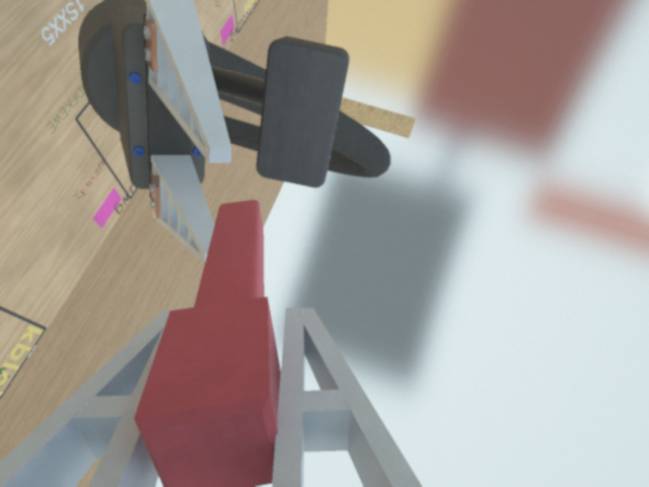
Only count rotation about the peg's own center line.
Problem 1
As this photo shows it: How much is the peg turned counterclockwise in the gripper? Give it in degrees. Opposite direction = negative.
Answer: 4.8
